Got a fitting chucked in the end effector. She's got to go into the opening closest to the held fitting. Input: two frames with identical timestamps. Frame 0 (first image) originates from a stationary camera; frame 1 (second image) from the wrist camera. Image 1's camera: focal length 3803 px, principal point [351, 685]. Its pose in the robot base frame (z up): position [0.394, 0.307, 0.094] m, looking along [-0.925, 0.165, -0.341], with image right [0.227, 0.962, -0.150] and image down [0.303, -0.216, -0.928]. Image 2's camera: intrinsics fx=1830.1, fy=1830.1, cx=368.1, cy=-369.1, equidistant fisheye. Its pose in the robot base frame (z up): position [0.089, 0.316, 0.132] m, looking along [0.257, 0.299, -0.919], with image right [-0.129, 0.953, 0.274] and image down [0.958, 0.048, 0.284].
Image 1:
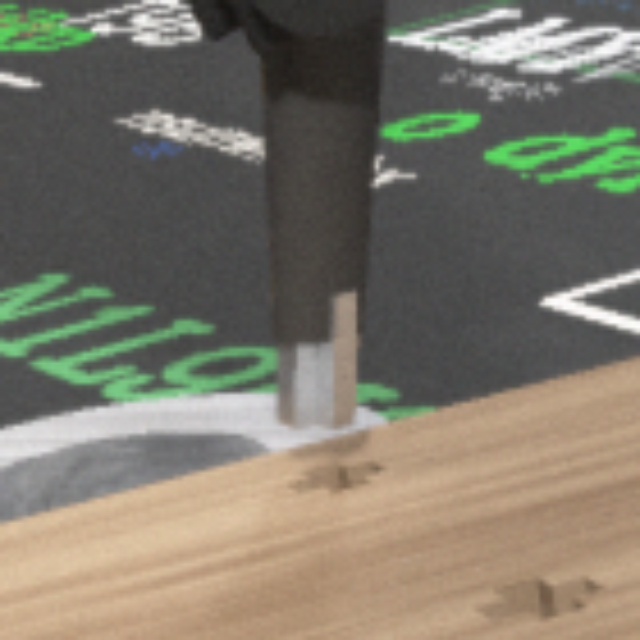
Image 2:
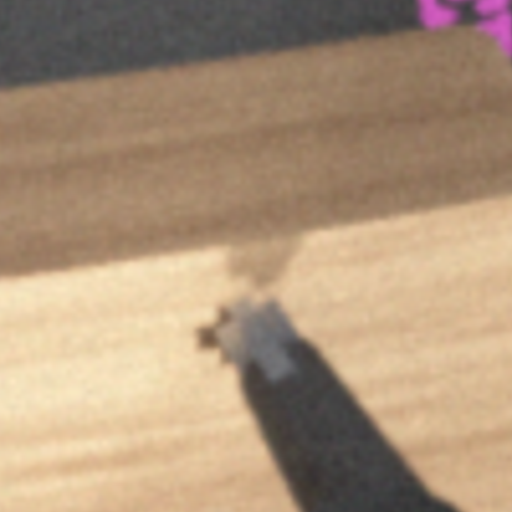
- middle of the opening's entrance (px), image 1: [335, 477]
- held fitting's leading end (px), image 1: [316, 419]
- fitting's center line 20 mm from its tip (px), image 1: [321, 100]
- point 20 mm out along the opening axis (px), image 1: [284, 160]
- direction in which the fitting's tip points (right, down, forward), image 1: [-0.02, 0.94, 0.35]
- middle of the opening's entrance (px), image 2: [234, 333]
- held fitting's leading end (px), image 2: [248, 319]
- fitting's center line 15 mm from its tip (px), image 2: [332, 456]
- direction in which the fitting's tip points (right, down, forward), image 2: [-0.42, -0.33, 0.85]
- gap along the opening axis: 2.9 mm
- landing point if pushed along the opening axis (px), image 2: [239, 296]
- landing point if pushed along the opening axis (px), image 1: [323, 463]
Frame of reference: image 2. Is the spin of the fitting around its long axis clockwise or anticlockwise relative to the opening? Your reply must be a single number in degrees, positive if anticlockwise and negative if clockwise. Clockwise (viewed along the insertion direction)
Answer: 20
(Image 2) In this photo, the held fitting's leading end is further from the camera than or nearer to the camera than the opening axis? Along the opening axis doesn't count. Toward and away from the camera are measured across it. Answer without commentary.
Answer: nearer
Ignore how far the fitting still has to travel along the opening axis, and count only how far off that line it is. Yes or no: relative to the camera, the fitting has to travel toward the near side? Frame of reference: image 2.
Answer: No
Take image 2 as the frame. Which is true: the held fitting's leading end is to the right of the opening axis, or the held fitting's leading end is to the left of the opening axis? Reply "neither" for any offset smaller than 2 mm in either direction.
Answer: neither
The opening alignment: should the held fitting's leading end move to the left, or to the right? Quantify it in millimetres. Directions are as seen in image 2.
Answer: left, 1.3 mm
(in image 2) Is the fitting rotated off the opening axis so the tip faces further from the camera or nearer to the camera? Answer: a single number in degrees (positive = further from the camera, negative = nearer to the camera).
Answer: -6
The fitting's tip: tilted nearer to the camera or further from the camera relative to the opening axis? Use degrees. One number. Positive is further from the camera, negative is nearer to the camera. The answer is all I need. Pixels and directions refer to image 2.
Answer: -6
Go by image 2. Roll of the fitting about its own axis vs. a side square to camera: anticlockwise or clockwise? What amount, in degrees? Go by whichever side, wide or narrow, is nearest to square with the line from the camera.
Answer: 0 degrees
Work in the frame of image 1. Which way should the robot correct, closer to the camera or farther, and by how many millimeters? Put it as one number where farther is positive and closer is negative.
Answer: -3.5 mm
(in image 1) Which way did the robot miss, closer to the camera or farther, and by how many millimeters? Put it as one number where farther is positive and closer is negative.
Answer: +3.5 mm
